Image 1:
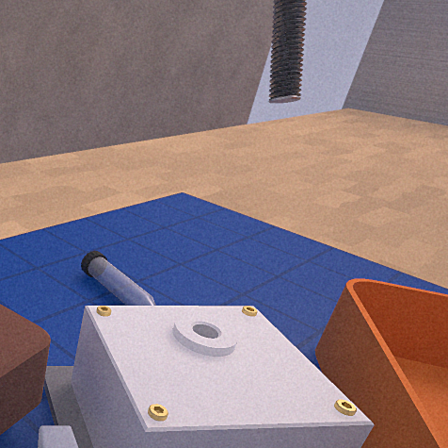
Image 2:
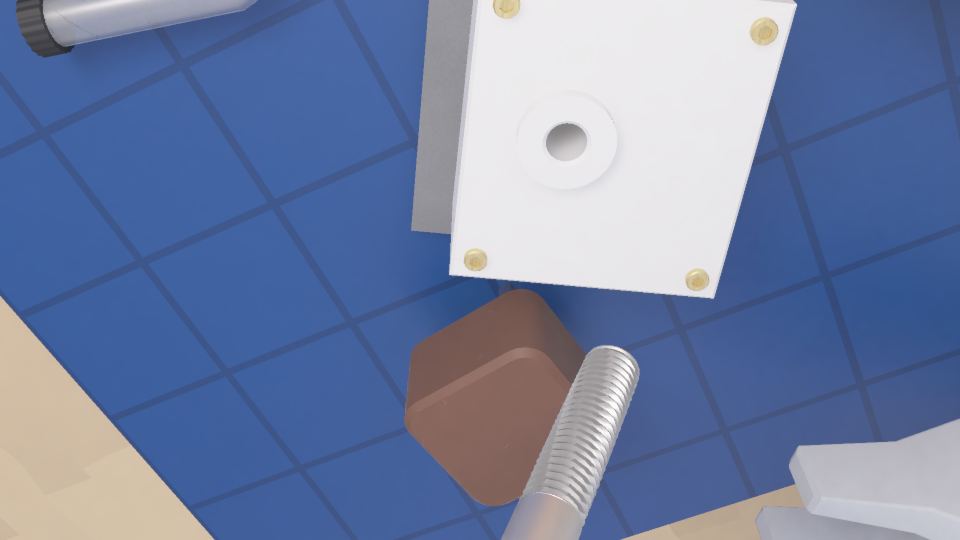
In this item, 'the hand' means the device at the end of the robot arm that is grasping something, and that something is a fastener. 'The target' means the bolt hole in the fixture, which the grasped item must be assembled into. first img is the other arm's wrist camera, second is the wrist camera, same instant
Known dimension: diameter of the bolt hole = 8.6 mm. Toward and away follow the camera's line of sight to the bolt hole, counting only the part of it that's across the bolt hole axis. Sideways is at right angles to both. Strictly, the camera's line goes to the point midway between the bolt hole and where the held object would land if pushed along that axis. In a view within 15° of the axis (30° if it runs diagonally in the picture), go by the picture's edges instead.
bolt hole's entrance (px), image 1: (206, 329)
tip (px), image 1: (284, 100)
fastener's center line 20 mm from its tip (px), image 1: (288, 23)
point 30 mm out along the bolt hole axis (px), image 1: (231, 251)
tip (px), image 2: (612, 367)
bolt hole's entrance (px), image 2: (566, 144)
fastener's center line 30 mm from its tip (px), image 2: (546, 523)
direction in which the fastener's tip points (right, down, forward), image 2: [0.36, -0.50, 0.79]
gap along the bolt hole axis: 76.1 mm
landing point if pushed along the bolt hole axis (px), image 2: (567, 140)
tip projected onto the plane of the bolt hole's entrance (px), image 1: (207, 329)
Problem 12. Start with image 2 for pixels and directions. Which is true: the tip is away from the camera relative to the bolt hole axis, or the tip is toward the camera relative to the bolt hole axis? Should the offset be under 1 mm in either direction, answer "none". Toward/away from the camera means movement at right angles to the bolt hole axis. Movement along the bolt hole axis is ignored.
none
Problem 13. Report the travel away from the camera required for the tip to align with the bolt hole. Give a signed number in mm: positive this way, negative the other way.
0.7
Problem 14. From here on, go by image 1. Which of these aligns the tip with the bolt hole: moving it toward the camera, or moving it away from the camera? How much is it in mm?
toward, 0.5 mm
